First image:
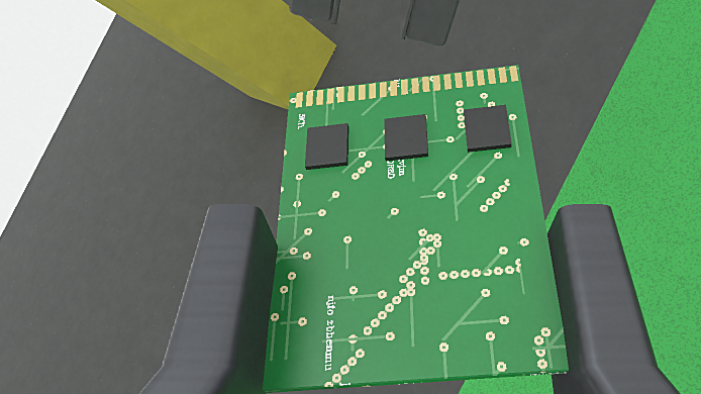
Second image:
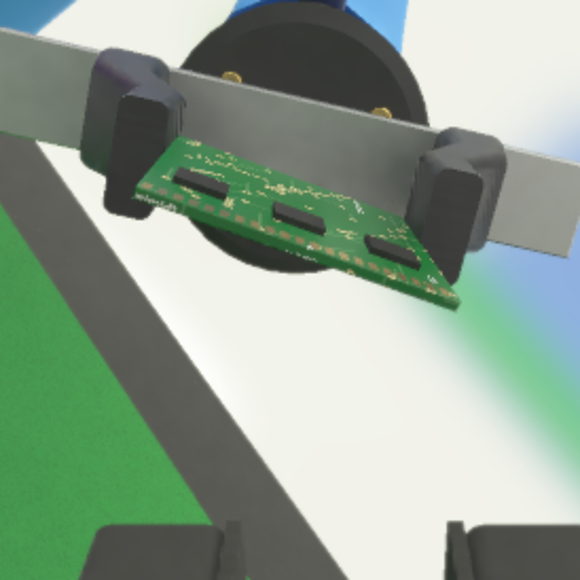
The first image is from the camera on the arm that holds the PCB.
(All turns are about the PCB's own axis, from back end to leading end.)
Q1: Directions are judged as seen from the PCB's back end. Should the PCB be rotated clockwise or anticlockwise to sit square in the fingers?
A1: Clockwise
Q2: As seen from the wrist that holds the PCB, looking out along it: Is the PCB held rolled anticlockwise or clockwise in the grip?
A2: Anticlockwise
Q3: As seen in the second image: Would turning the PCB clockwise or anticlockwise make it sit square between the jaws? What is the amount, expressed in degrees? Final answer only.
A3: Anticlockwise, 7.9 degrees
